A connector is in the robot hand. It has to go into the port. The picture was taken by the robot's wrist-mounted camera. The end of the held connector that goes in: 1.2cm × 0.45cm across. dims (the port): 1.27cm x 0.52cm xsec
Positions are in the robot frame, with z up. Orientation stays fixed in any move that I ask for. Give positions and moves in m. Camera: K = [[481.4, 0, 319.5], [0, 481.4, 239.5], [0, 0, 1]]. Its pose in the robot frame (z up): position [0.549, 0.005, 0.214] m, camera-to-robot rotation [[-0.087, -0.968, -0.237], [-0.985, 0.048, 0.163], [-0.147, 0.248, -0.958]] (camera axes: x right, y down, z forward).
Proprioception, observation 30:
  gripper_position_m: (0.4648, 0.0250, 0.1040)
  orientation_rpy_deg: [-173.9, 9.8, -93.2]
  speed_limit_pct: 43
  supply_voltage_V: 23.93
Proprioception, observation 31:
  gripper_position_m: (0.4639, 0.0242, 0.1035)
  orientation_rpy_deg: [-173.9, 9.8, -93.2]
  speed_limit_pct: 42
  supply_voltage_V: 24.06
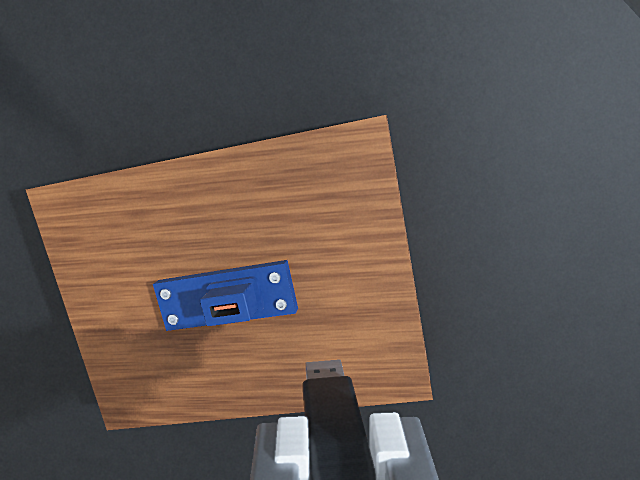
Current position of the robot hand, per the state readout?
(0.4639, 0.0242, 0.1035)
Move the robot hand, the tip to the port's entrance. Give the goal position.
(0.4704, 0.0709, 0.0675)
